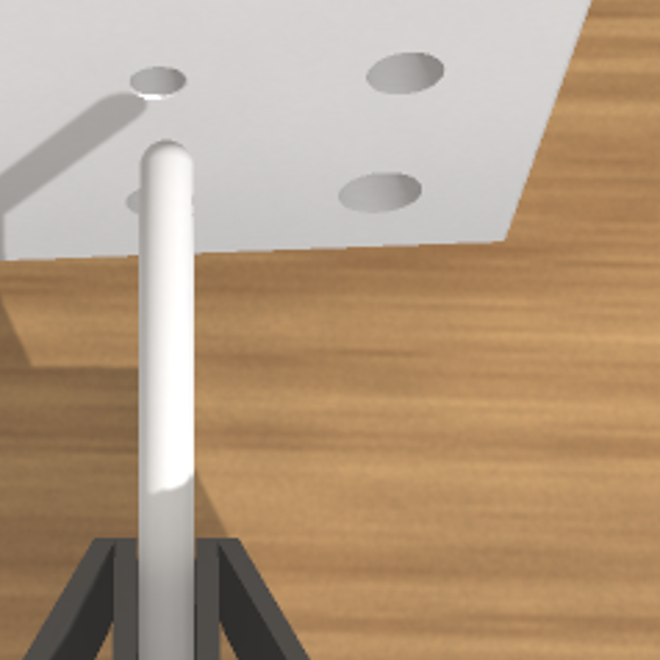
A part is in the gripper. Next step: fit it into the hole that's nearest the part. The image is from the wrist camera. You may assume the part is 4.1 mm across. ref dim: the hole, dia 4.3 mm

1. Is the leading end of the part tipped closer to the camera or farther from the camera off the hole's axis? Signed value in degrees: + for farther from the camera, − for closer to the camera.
-5
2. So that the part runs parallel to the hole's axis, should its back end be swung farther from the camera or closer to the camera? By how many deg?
5° closer
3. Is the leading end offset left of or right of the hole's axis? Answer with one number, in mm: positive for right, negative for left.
0.5
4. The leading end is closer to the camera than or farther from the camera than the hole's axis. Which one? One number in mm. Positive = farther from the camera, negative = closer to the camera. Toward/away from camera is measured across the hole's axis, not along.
-0.8
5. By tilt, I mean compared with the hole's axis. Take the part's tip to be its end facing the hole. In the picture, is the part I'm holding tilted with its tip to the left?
No
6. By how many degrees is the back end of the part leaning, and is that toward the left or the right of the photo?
2°, toward the left.
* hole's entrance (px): (157, 83)
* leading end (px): (166, 143)
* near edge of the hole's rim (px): (157, 68)
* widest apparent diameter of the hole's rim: 55 px
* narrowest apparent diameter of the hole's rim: 30 px
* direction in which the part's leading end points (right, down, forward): [0.00, -0.98, 0.22]
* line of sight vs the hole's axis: 59°
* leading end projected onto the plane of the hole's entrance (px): (163, 77)
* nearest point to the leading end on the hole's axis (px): (160, 148)
